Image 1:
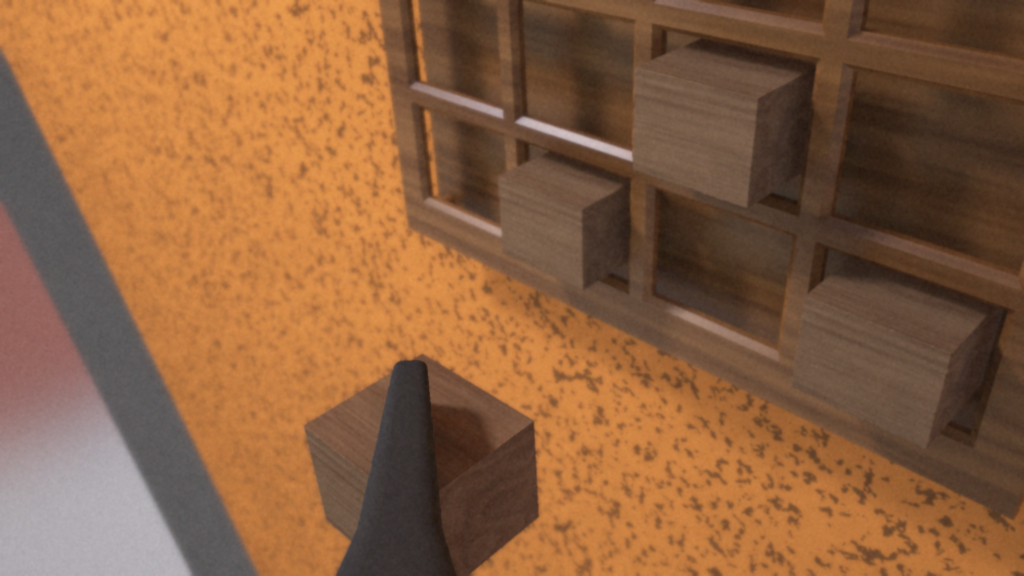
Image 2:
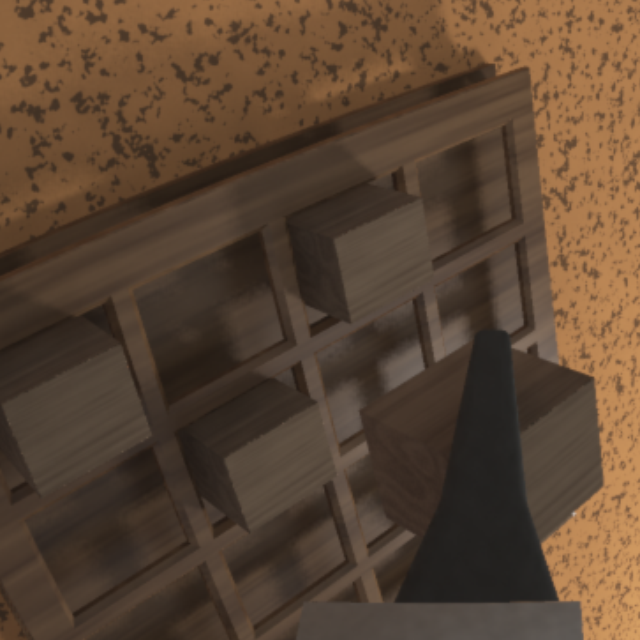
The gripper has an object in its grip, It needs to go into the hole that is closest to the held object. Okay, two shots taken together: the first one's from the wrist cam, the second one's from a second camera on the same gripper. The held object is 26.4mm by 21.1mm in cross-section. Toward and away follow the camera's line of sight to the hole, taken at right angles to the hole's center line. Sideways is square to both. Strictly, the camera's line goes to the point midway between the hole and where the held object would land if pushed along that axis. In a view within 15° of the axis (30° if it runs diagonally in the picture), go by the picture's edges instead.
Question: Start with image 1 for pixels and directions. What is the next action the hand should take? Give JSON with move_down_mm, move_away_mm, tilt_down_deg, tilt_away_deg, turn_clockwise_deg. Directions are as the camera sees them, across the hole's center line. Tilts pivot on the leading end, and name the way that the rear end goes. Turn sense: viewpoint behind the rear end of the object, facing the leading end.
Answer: {"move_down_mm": 0.1, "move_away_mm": 0.0, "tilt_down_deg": 0, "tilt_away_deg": 0, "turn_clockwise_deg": 0}
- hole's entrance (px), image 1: (711, 271)
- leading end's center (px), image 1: (480, 433)
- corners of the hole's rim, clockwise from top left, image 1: (651, 190), (789, 238), (773, 353), (647, 297)
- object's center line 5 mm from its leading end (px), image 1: (458, 448)
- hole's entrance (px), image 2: (217, 319)
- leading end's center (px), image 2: (431, 425)
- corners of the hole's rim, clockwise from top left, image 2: (135, 291), (265, 231), (291, 342), (172, 408)
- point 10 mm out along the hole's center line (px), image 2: (241, 331)
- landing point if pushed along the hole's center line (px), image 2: (217, 319)
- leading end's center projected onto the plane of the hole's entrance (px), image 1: (711, 270)
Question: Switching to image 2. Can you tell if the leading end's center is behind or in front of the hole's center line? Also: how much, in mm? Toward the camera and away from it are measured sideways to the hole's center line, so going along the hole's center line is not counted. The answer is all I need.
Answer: behind, 0.1 mm
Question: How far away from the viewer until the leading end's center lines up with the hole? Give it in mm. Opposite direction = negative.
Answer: -0.1
